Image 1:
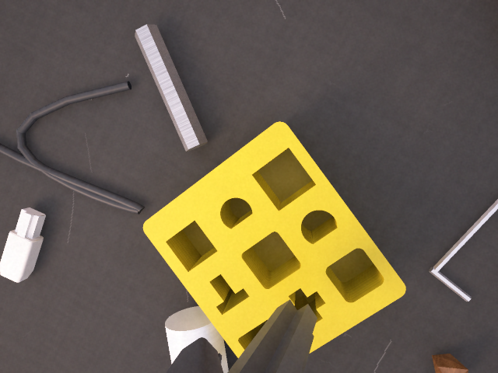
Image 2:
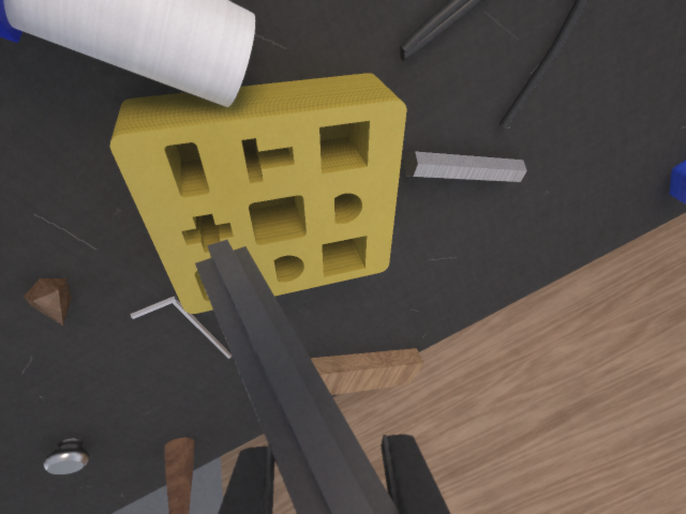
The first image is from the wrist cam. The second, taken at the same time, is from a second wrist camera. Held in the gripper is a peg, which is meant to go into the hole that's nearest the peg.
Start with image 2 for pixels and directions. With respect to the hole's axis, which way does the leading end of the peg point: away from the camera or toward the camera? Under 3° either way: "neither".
neither

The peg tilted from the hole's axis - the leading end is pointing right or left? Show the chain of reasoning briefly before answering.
Leading end at [222, 261]
50 mm back along its center line: [275, 369]
If it were straight, that would be at [236, 384]
The difference has a component of 40.7 px right
At about 3.76 px/mm, that's 40.7 / 3.76 = 10.8 mm
Its tail end leans asin(10.8 / 50) = 12° that way, so its leading end points left
=> Left

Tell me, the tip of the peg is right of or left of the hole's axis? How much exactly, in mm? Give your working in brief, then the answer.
Leading end at [222, 261], hole at [208, 233]
Gap along the axis ≈ 20.6 mm
Pushed straight in, it lands at [219, 227]
Its miss has a component of 11.5 px right
Scale that way ≈ 2.64 px/mm
Offset = 11.5 / 2.64 = 4.4 mm
=> Right, 4.4 mm

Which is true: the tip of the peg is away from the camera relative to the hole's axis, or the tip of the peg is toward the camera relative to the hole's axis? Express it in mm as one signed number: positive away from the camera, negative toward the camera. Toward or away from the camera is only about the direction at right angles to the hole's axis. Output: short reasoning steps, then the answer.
Image 2: leading end at [222, 261], hole at [208, 233]
Image 1: leading end at [295, 321], hole at [305, 307]
Let g be the gap along the axis, d the offset away from image 2's camera, and s the offset to the right in image 2
s ≈ 4.4 mm
In image 2 it looks 10.2 mm out along the axis: 0.62 g + 0.79 d - 0.02 s = 10.2
In image 1 it looks -4.7 mm across the axis (right is positive): 0.91 d - 0.42 s = -4.7
Solving: g = 20.6 mm, d = -3.1 mm
=> -3.1
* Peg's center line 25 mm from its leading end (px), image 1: [285, 340]
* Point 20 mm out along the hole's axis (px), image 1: [306, 326]
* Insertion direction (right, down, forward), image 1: [0.13, -0.11, 0.99]
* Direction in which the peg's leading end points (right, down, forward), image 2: [-0.49, -0.60, 0.63]
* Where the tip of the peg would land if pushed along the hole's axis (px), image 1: [295, 302]

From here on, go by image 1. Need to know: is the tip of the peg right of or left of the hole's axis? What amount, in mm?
Left, 4.8 mm

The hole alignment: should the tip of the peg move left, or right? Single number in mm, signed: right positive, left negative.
4.8

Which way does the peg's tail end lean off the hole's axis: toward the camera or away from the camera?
Toward

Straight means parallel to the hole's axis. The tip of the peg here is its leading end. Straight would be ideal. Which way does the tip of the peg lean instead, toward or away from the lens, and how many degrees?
Away from the lens, 10°
